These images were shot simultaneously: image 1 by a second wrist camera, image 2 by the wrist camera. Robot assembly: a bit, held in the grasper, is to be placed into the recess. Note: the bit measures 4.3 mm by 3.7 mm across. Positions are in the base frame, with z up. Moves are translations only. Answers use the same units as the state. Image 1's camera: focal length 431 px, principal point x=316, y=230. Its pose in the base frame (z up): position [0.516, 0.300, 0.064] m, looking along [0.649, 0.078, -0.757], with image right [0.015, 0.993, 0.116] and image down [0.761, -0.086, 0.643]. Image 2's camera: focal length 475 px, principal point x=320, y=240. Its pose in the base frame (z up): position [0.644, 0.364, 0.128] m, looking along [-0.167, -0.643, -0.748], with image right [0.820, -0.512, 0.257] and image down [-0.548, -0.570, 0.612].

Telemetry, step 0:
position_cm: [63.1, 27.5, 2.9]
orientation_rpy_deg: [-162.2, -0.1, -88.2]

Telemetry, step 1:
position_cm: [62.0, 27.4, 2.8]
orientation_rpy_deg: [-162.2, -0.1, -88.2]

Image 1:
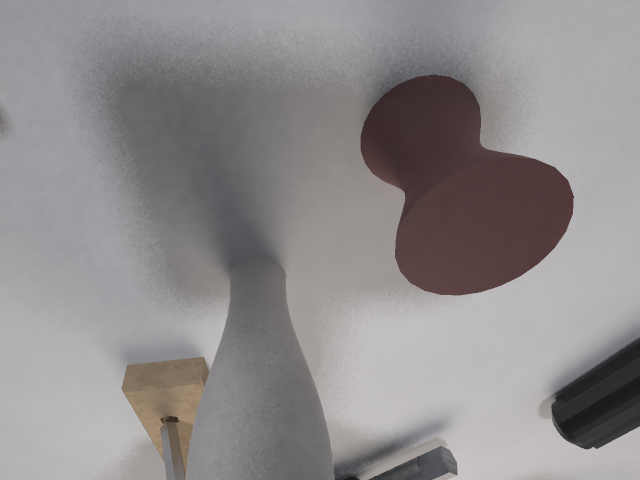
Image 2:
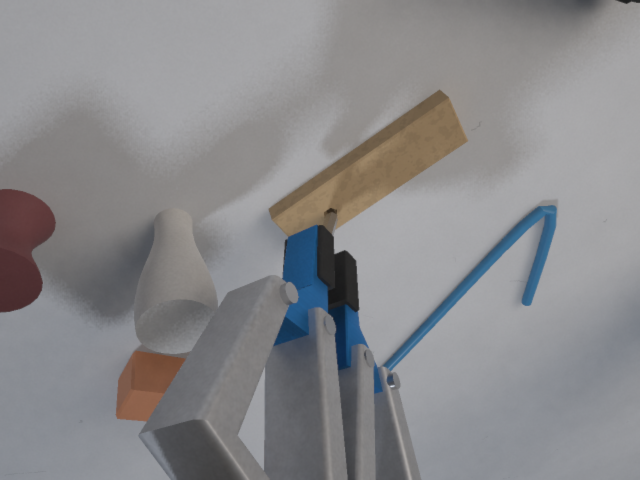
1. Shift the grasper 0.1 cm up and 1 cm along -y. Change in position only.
[0.0, -1.0, 0.1]

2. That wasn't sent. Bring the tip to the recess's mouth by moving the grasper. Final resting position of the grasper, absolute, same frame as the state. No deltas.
[62.0, 27.4, 2.6]

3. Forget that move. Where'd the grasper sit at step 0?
[63.1, 27.5, 2.9]
